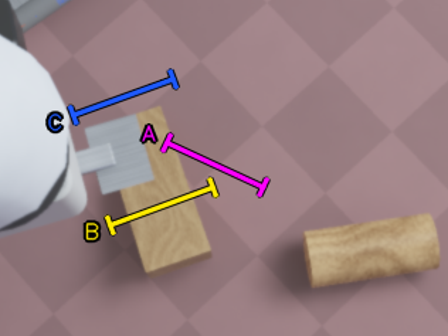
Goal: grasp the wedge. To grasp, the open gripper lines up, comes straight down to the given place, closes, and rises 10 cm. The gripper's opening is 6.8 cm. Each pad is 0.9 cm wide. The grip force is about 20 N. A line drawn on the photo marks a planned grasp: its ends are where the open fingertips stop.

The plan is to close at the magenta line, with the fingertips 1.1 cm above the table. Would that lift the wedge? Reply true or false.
false
